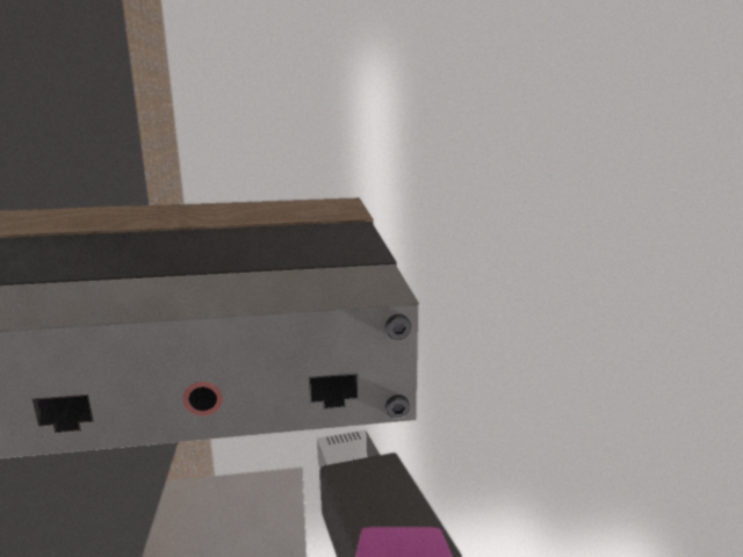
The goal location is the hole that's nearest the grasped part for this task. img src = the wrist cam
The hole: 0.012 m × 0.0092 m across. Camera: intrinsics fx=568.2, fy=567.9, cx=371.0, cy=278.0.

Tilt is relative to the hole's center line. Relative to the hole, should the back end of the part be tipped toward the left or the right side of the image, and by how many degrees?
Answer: Toward the left side, 9 degrees

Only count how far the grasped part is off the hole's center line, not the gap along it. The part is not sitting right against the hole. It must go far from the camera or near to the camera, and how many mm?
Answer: Near to the camera, by 5.3 mm.

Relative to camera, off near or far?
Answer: Far

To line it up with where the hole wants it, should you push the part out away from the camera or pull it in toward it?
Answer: Pull in

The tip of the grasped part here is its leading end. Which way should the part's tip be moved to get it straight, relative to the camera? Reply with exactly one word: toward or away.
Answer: toward
